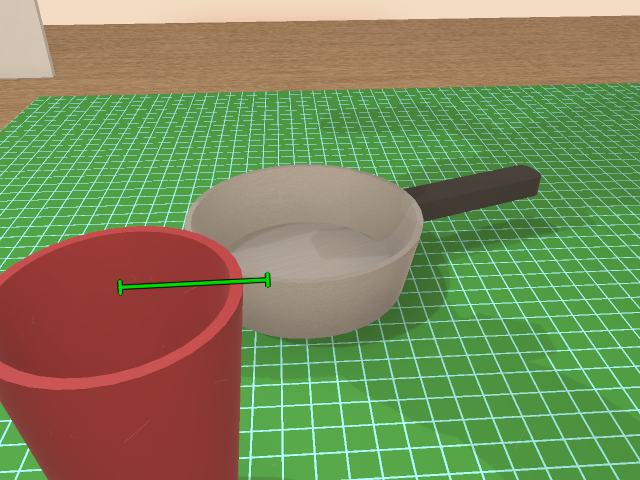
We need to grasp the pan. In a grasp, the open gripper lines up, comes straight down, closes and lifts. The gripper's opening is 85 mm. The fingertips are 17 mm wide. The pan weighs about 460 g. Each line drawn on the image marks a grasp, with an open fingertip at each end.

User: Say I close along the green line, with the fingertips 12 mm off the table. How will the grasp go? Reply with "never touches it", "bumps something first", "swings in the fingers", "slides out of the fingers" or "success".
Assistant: swings in the fingers
